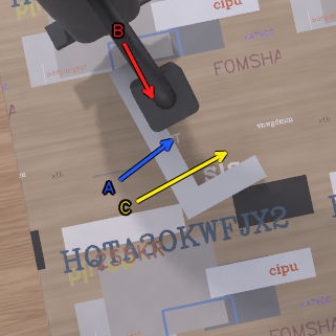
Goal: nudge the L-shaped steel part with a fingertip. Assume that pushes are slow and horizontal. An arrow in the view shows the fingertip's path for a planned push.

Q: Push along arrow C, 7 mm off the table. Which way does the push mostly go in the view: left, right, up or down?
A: right

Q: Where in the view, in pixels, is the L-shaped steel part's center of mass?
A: (180, 152)

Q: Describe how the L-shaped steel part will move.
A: It slides, and turns counterclockwise by about 40° (seen from above).
